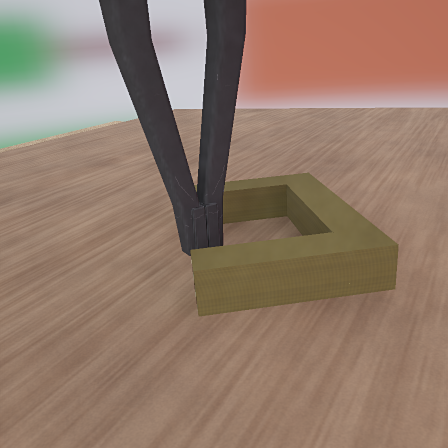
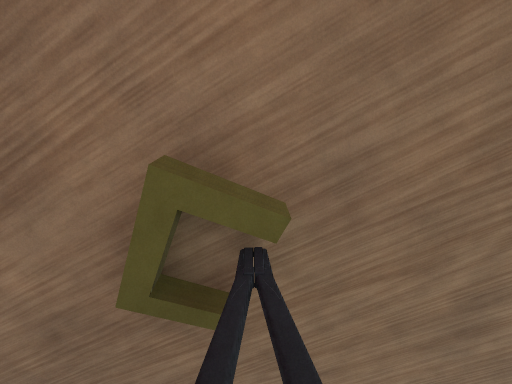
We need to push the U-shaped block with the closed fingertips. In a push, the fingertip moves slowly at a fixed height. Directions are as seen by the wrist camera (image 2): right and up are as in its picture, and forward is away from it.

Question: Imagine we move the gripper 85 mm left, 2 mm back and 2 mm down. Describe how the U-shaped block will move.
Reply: It slides along with almost no turn.

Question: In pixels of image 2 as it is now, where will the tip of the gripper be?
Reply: (118, 258)

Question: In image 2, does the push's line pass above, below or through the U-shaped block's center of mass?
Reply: Through it

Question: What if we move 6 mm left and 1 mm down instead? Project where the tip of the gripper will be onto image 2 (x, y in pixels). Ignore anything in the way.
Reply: (243, 255)

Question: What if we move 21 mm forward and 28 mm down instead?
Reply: (253, 282)

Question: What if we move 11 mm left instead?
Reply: (236, 254)

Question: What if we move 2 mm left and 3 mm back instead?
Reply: (250, 255)

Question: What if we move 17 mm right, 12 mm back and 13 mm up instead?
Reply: (283, 238)
